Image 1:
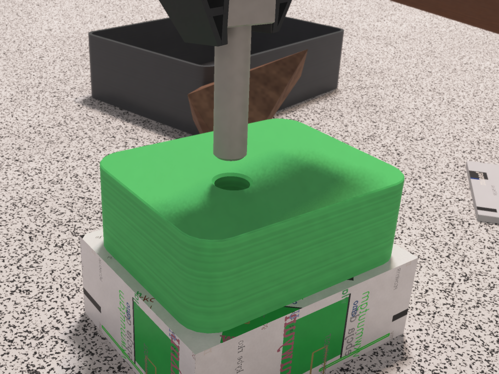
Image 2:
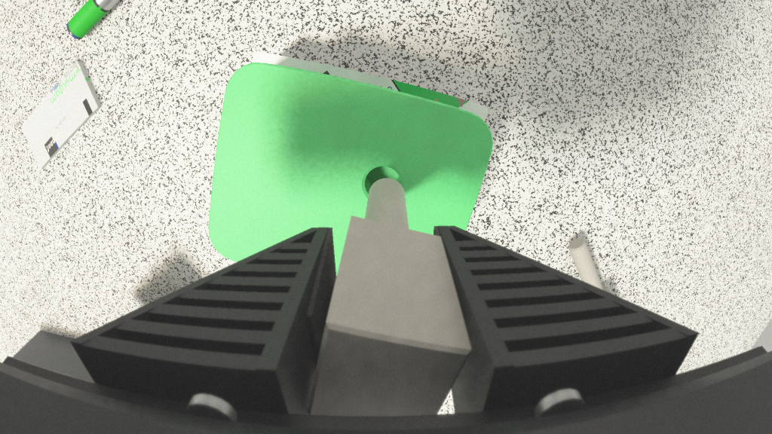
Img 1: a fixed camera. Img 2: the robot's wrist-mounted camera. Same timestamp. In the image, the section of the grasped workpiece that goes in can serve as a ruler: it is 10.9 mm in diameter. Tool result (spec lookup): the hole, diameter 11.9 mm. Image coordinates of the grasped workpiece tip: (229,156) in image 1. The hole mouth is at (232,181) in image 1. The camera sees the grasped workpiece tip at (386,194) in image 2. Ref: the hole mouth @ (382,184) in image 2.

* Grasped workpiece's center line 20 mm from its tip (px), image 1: (231,96)
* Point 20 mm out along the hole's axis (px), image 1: (234,124)
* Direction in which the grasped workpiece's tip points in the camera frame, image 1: [-0.04, 0.91, 0.40]
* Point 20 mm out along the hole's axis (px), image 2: (383,203)
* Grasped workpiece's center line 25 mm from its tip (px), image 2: (386,227)
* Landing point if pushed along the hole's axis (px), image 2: (386,186)
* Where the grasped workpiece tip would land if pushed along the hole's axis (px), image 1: (228,181)

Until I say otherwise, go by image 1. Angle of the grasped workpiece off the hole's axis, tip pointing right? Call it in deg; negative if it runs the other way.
+1

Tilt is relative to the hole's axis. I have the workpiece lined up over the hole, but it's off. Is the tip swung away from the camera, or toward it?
Toward the camera.

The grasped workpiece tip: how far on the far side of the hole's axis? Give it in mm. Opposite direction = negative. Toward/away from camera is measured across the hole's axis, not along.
-0.5

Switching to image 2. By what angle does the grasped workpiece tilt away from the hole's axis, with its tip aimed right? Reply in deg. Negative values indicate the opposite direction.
+1
